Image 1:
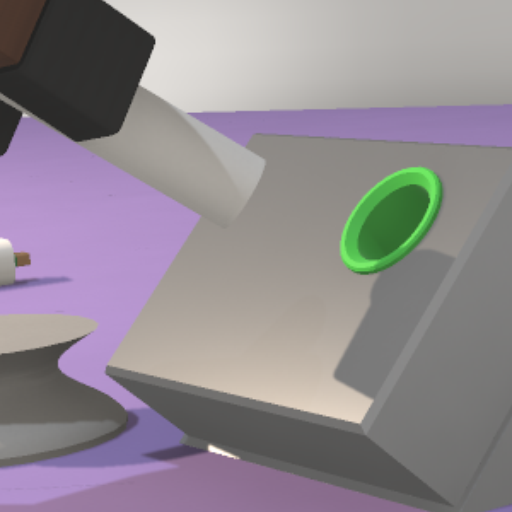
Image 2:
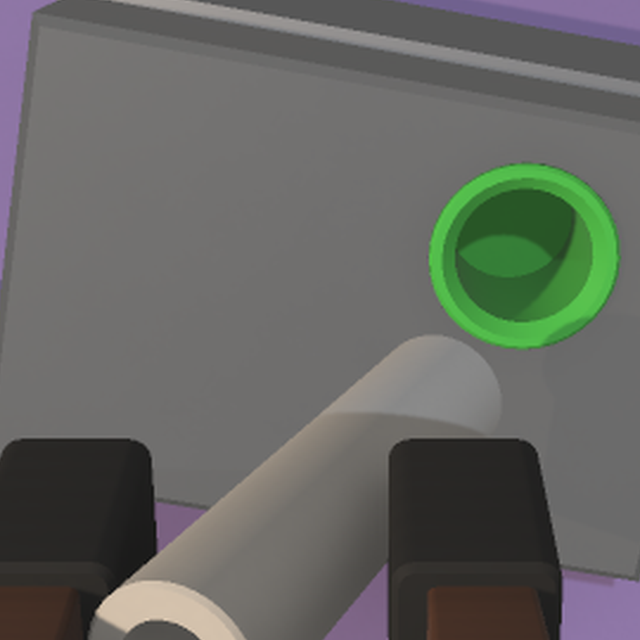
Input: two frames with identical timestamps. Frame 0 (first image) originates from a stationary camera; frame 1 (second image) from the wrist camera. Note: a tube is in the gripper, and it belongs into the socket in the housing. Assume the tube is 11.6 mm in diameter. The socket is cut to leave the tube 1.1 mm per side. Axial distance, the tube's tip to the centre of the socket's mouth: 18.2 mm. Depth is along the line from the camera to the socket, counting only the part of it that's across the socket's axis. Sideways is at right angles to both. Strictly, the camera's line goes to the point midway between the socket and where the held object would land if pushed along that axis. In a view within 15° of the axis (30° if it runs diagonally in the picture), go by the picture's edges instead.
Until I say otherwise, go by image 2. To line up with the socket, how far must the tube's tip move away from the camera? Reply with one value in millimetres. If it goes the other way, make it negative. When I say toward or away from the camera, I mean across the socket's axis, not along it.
-5.4
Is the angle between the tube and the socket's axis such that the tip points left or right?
Right
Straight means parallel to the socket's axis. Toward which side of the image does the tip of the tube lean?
Right
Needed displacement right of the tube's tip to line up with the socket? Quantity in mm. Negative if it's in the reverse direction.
10.7
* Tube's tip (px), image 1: (243, 194)
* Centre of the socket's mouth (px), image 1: (387, 217)
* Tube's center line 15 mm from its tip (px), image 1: (153, 140)
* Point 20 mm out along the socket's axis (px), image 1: (298, 136)
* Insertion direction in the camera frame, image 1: [0.60, 0.57, 0.56]
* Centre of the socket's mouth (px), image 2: (525, 259)
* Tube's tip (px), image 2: (438, 397)
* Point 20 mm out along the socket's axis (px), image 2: (547, 319)
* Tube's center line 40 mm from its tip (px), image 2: (242, 597)
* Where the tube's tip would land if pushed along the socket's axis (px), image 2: (431, 334)
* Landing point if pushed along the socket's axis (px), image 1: (326, 265)
